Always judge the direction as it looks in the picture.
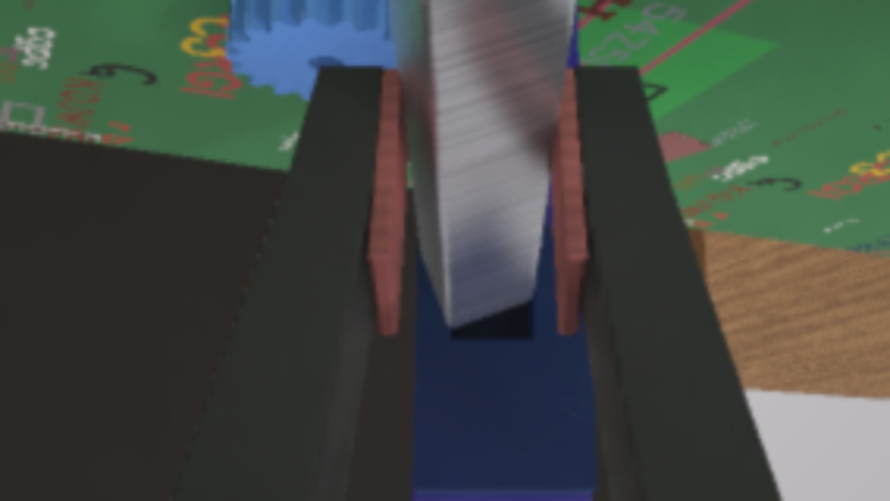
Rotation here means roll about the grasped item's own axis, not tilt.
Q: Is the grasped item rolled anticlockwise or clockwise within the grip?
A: anticlockwise

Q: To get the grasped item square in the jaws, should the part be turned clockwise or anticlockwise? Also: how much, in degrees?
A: clockwise, 20.4 degrees
